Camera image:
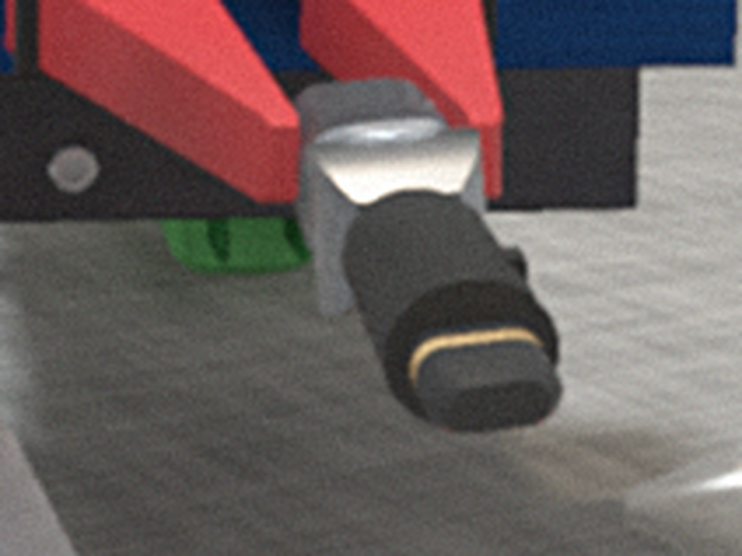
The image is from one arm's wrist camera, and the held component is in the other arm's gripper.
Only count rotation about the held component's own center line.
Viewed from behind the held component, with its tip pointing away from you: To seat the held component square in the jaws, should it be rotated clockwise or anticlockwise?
anticlockwise
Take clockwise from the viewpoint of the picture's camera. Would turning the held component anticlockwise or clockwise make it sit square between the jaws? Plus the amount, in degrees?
5.6° clockwise
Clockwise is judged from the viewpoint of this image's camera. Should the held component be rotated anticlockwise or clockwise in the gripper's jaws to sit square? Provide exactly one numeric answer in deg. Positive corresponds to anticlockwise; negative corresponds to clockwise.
-5.6
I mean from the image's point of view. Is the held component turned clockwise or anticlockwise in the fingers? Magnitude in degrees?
5.6° anticlockwise
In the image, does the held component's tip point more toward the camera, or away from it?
toward
